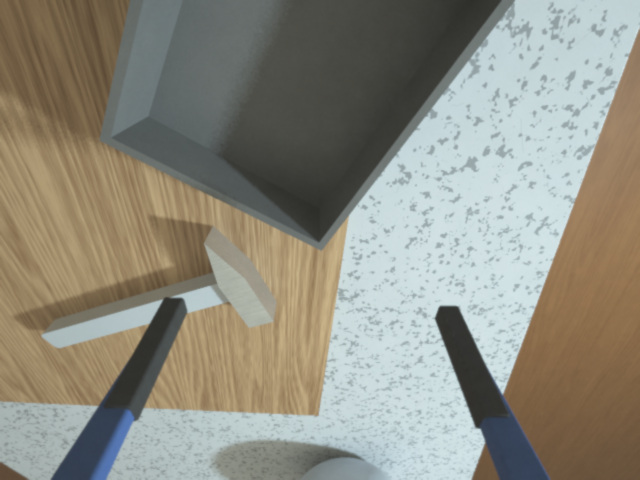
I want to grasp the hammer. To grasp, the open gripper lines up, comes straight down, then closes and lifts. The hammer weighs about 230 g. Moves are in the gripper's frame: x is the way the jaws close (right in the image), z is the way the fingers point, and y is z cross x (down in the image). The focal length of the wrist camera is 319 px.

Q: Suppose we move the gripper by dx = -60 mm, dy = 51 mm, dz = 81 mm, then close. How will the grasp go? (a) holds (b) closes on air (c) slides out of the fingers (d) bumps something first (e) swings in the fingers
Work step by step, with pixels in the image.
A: Open fingertips: (155, 267) and (299, 272)
Their height above the table: 8 mm
Way in: clear.
The fingers overlap it by 12 mm from their tips.
Width at the pads: 21 mm
Once gripped, the pads press on it about 10° from head-on.
Weight: about 230 g
Center of mass: (229, 289), 18 mm horizontally from the middle of where it's gripped
The pads can hold that.
Answer: a

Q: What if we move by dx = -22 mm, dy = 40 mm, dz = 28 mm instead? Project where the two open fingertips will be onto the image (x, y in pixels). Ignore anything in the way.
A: (179, 316) and (364, 322)

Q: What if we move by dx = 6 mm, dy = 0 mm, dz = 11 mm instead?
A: (210, 286) and (443, 293)

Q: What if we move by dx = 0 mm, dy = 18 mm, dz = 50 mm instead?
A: (223, 261) and (402, 267)

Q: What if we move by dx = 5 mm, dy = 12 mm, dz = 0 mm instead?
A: (204, 325) and (441, 331)

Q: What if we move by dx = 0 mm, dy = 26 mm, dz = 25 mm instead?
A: (213, 304) and (409, 309)

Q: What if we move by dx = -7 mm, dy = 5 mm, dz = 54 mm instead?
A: (209, 238) and (391, 244)

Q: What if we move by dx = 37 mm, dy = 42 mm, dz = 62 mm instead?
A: (291, 281) and (448, 285)

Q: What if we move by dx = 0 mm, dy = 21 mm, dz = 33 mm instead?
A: (216, 286) and (407, 292)
